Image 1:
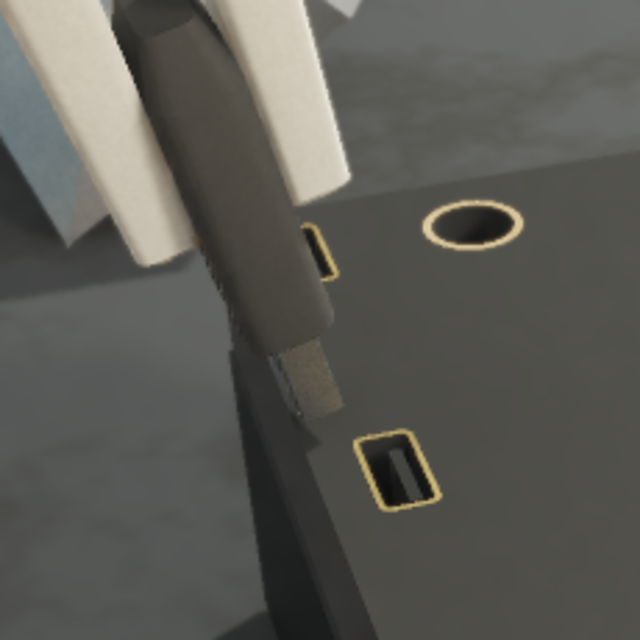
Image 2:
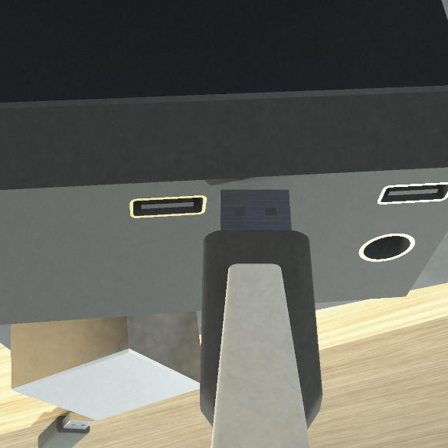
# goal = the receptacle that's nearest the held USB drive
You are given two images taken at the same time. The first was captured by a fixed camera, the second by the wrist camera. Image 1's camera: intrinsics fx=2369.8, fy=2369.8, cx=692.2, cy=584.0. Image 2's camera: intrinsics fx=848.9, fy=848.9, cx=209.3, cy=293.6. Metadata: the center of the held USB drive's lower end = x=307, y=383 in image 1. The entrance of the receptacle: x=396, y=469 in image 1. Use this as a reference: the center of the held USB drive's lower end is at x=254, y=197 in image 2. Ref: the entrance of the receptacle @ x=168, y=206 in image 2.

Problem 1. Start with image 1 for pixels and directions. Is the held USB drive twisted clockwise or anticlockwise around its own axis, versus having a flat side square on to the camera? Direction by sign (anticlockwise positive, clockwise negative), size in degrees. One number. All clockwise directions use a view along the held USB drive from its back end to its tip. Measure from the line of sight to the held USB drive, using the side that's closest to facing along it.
3.6

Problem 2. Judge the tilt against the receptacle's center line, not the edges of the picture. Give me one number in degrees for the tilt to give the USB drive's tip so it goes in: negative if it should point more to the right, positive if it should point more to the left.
+11.0°

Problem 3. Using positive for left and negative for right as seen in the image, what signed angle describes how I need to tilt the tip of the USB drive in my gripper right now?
11.0°

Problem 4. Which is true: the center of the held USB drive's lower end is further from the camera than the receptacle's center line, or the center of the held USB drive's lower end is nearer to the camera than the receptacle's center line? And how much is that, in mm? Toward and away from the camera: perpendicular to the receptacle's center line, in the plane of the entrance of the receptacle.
further, 13.7 mm

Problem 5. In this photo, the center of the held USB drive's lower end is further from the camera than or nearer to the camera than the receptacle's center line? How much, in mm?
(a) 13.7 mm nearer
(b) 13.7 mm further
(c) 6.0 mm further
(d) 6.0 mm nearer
b

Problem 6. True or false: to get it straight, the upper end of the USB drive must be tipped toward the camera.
False

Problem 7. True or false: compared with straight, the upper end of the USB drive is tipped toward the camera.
True

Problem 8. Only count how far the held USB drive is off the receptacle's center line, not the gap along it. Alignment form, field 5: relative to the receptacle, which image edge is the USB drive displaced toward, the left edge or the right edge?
Left edge

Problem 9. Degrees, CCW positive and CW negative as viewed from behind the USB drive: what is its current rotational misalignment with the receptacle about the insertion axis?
4.2°

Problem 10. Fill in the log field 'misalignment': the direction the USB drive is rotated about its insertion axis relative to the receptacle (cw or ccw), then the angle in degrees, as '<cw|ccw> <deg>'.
ccw 4.2

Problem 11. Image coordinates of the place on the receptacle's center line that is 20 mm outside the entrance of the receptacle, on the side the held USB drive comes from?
x=379, y=298

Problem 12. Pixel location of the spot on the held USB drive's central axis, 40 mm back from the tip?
x=183, y=75

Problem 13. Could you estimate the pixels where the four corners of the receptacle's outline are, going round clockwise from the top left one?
x=357, y=441, x=406, y=432, x=436, y=498, x=386, y=509

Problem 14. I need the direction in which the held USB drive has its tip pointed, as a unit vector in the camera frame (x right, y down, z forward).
[0.16, 0.65, 0.75]

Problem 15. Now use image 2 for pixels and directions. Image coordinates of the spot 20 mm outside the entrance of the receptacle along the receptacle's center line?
x=178, y=305

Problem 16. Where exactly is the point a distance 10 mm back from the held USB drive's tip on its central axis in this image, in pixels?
x=255, y=239

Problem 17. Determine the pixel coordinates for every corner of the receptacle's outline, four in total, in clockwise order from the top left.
x=133, y=200, x=203, y=196, x=201, y=212, x=133, y=216

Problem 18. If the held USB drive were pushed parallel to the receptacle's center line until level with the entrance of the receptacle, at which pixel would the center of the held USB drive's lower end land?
x=252, y=184

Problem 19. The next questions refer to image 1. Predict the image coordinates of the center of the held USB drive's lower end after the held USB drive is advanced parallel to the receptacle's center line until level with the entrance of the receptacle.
x=310, y=405
